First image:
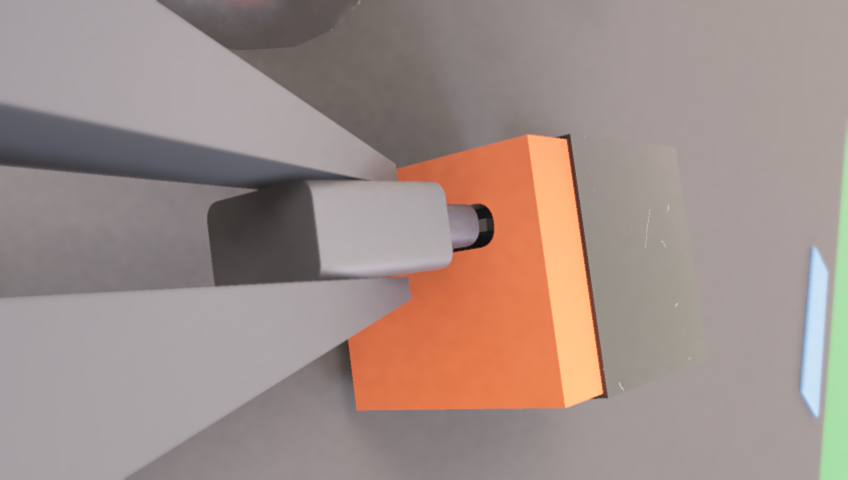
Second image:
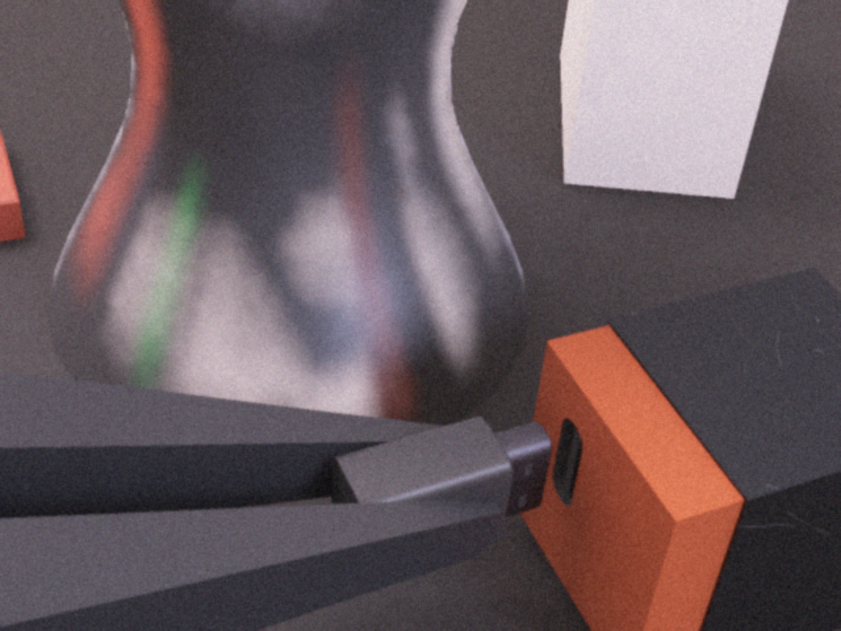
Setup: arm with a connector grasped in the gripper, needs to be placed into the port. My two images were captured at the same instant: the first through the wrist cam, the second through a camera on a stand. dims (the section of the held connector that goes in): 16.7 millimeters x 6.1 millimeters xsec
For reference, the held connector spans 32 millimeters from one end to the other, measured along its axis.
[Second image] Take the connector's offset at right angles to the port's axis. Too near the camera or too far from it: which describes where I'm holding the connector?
Too near the camera.
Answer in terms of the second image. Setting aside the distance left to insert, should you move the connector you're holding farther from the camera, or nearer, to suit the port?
Farther
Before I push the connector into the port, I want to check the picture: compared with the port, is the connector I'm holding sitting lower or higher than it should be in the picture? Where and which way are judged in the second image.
higher
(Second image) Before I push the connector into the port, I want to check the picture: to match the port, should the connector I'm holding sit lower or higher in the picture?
lower
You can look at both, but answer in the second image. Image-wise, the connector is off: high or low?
High
